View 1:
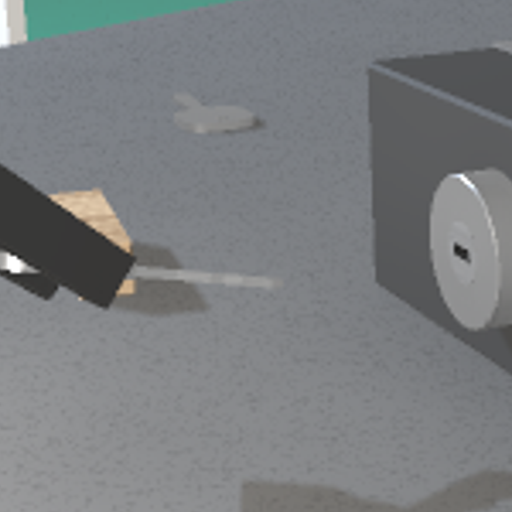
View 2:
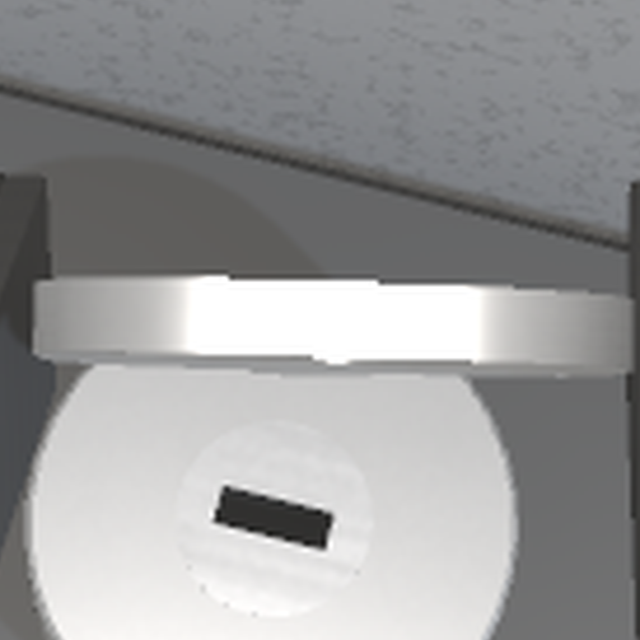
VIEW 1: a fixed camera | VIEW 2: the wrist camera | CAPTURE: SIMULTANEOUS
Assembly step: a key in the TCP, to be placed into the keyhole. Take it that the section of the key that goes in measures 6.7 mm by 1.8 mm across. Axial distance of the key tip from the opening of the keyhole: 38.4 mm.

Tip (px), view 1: (280, 283)
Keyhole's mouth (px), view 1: (462, 252)
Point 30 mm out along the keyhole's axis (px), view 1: (322, 275)
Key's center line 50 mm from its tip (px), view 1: (17, 261)
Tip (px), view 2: (304, 358)
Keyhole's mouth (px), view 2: (273, 518)
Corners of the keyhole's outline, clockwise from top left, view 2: (222, 484), (335, 513), (325, 551), (212, 523)
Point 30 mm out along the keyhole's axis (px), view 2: (291, 404)
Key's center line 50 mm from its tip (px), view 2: (339, 323)
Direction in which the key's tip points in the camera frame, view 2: [-0.09, 0.13, 0.99]
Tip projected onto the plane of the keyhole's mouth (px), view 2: (279, 511)
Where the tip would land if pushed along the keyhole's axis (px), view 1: (461, 254)
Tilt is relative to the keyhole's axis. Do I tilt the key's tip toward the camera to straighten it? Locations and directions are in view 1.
Yes.
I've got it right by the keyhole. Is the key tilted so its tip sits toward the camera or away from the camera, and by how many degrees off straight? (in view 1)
Tip away from the camera, 2°
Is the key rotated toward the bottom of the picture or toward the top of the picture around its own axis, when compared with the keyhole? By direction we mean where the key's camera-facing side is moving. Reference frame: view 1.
Up
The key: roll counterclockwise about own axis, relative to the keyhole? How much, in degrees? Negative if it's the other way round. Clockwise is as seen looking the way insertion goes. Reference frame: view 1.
13
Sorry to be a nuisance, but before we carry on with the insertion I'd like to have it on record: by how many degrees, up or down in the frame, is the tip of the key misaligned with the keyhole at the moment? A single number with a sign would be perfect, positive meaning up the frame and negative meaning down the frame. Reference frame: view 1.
-13°
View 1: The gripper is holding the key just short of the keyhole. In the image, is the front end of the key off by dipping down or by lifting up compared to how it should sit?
down
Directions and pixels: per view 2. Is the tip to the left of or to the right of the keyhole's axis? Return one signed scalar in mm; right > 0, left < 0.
0
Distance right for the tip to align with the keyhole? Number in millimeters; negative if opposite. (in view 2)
0
